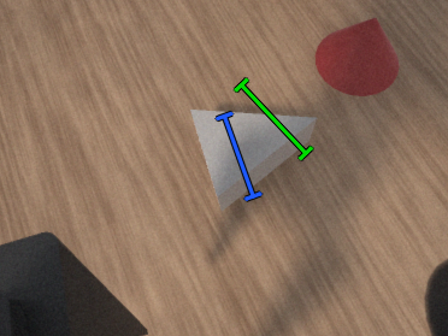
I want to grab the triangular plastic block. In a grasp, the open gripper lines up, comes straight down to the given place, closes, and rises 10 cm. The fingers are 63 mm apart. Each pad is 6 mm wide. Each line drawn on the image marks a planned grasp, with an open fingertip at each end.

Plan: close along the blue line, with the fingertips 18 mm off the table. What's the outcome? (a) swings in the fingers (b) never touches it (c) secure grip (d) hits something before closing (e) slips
c
